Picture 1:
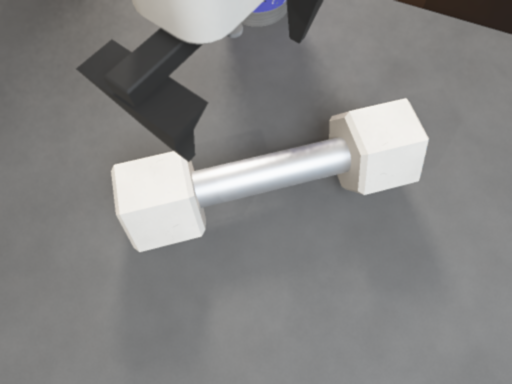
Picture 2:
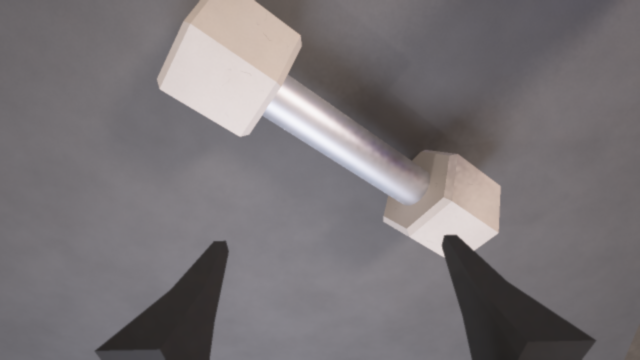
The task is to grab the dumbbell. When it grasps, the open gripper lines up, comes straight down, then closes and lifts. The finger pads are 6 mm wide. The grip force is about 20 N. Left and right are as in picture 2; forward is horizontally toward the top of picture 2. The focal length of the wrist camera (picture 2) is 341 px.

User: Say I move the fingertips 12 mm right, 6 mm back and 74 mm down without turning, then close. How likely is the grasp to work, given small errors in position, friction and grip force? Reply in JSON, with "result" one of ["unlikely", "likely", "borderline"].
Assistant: {"result": "unlikely"}

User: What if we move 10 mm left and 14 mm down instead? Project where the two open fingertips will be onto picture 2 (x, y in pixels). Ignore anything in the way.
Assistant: [207, 218] and [402, 212]

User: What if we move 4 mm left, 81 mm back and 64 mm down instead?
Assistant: [263, 263] and [378, 260]
